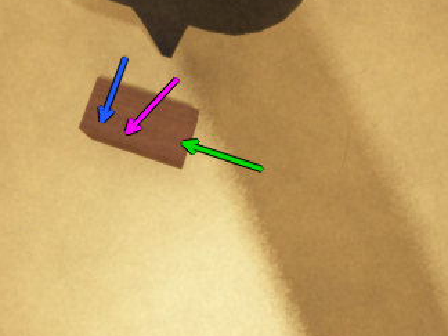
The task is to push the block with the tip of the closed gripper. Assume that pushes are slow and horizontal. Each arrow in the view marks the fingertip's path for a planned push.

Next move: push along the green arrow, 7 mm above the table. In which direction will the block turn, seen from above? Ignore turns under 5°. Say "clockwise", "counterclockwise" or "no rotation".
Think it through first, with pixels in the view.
The push goes from [260, 168] to [184, 143].
In the view, it goes mostly left.
The center of mass is at [141, 125]. Projected to the push's height, it's at [143, 129].
The push's line passes through the center of mass.
Pushing left, through the center of mass, slides it with almost no turn.
Answer: no rotation
